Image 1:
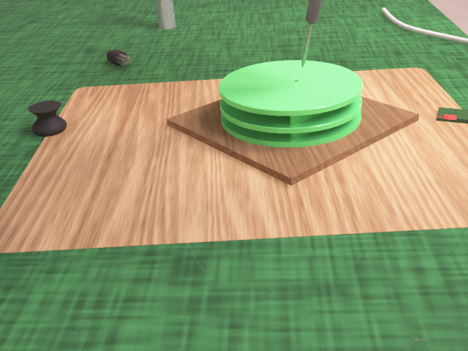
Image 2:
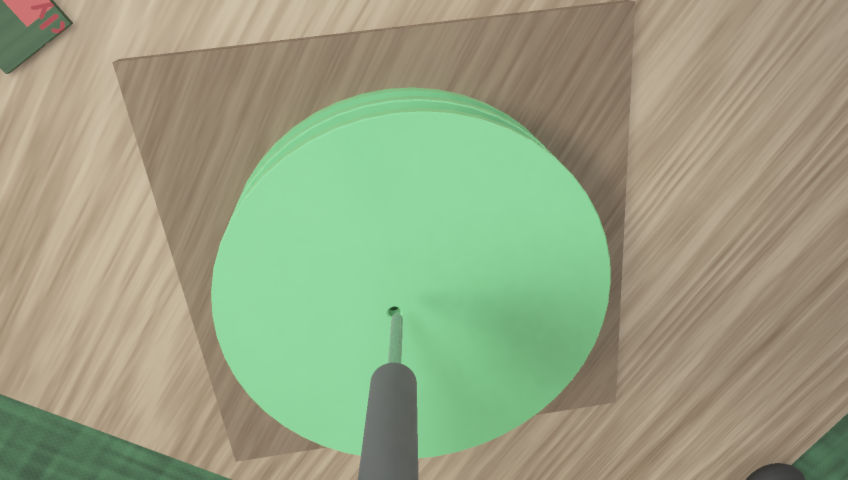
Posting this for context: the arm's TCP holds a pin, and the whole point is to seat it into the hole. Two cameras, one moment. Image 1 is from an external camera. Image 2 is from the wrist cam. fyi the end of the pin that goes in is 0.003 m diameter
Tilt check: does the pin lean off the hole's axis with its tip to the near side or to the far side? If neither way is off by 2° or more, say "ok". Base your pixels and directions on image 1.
Far side

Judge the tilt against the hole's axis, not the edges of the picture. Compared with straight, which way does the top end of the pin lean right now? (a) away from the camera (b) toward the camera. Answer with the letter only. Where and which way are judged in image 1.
b

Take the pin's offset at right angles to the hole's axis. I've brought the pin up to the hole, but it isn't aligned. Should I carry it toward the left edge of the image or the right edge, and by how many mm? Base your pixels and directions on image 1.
The left edge, 5.4 mm

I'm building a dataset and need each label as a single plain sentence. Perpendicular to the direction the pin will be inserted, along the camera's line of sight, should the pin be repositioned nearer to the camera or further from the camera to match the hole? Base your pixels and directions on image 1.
It should be repositioned further from the camera.

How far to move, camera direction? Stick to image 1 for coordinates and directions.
6.3 mm away from the camera.

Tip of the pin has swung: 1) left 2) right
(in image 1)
1
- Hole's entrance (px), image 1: (295, 80)
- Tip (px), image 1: (302, 67)
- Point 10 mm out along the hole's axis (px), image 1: (295, 68)
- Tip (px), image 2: (397, 312)
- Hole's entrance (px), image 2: (394, 312)
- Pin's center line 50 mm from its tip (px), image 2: (391, 413)
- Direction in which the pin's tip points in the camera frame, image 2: [-0.02, -0.27, 0.96]
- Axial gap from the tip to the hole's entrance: 13.1 mm
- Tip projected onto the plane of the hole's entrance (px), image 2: (394, 288)
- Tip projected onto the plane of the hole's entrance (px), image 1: (302, 82)

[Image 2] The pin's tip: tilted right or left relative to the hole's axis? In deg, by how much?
Right, 4°

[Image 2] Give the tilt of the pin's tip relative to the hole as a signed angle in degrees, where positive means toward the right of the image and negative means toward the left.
+4°
